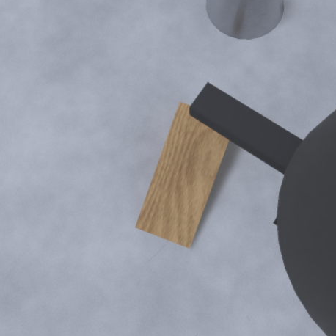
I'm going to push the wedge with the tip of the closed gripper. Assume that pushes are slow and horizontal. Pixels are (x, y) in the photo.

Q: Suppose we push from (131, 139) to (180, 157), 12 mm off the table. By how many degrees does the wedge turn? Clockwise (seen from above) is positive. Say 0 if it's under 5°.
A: 0
